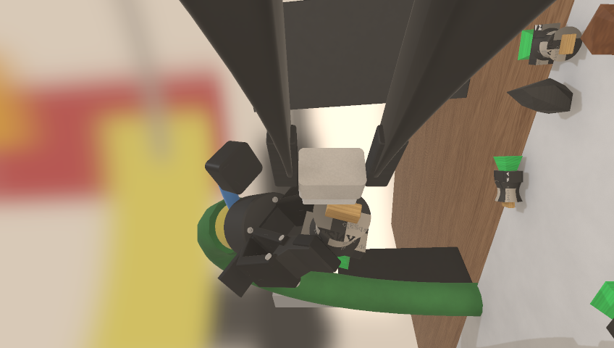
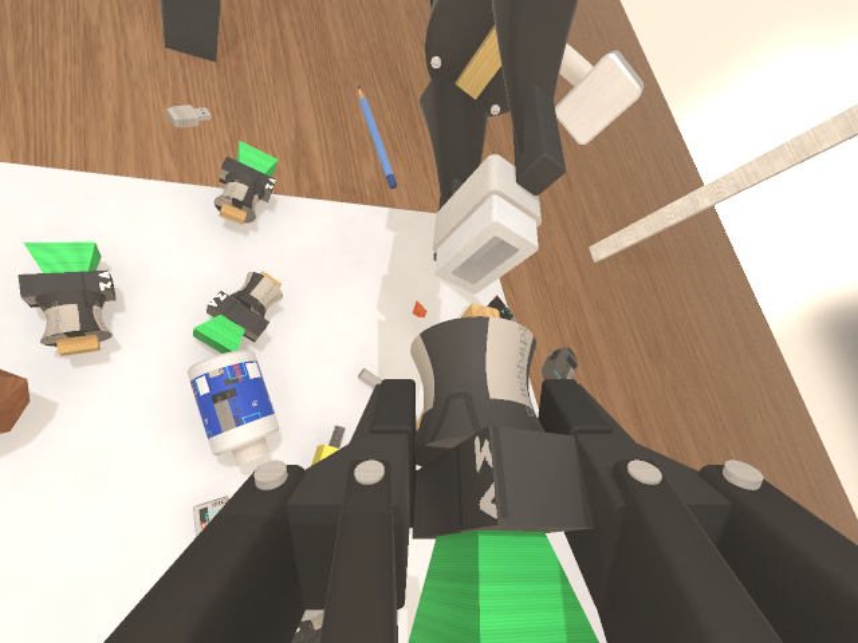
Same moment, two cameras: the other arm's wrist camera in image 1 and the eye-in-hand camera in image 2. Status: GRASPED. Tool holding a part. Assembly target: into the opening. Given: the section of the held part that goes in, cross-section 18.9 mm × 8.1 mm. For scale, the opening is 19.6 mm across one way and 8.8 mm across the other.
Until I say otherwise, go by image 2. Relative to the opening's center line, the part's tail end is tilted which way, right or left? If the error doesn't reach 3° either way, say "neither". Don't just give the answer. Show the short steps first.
Leading end at (470, 323)
50 mm back along its center line: (485, 524)
If it were straight, that would be at (464, 523)
The difference has a component of 21.5 px right
At about 4.82 px/mm, that's 21.5 / 4.82 = 4.5 mm
Its tail end leans asin(4.5 / 50) = 5° that way, so its leading end points left
=> right

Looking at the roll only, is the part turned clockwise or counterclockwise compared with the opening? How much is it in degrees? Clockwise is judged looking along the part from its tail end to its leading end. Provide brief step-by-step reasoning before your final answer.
Across its leading end, its midline runs from (457, 321) to (482, 326)
Matched to the opening, that would run from (459, 319) to (480, 327)
So it's rolled about 13° counterclockwise
=> counterclockwise, 13°

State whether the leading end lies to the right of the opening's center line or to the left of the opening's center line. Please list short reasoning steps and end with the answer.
Leading end at (470, 323), opening at (483, 262)
Gap along the axis ≈ 14.6 mm
Pushed straight in, it lands at (471, 283)
Its miss has a component of 11.5 px left
Scale that way ≈ 3.43 px/mm
Offset = 11.5 / 3.43 = 3.4 mm
=> left

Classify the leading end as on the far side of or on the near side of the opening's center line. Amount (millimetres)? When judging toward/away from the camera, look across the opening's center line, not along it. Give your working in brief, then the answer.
Image 2: leading end at (470, 323), opening at (483, 262)
Image 1: leading end at (344, 206), opening at (328, 189)
Let g be the gap along the axis, d the offset away from image 2's camera, and s the offset to the right in image 2
s ≈ -3.3 mm
In image 2 it looks 17.2 mm out along the axis: 0.75 g + 0.66 d + 0.01 s = 17.2
In image 1 it looks 10.0 mm across the axis (right is positive): 0.86 d - 0.51 s = 10.0
Solving: g = 14.5 mm, d = 9.7 mm
=> far side, 9.7 mm

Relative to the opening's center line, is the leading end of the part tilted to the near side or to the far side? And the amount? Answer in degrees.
far side, 1°

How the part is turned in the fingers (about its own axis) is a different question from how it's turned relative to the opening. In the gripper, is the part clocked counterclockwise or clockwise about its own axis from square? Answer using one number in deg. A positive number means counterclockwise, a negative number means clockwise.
-20

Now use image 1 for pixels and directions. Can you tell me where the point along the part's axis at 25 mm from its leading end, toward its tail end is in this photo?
(337, 224)

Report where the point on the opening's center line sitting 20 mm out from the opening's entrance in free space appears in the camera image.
(326, 204)

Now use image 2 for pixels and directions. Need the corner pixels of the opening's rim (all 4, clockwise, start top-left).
(450, 273), (495, 235), (520, 250), (473, 284)

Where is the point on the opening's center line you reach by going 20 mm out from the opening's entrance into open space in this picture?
(482, 322)

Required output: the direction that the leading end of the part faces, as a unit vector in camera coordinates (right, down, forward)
[0.00, -0.83, 0.56]

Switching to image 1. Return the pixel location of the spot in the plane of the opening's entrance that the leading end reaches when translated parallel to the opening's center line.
(347, 196)

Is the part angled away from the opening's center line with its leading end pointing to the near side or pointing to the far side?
far side
